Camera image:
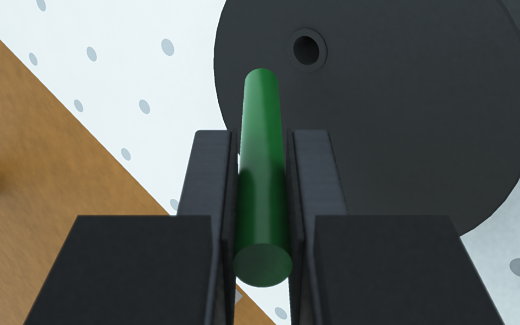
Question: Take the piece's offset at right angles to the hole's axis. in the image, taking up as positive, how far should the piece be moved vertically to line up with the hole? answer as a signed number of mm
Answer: +2.3 mm
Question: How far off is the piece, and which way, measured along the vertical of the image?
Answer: 2.3 mm toward the bottom
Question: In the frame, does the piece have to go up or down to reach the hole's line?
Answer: It has to go up in the frame.
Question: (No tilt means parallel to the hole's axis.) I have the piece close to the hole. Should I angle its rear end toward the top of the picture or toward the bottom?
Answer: Top
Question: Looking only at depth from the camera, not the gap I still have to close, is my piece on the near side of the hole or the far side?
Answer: It's on the near side.
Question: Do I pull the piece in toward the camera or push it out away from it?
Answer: Push it out away from the camera, 2.7 mm.
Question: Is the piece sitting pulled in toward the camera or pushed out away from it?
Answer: Pulled in toward the camera, 2.7 mm.
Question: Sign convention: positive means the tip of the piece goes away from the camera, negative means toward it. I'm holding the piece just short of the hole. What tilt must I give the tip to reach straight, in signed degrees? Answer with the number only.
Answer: -29
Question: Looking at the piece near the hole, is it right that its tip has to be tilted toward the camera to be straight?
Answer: Yes
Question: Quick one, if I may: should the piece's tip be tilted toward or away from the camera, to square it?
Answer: Toward
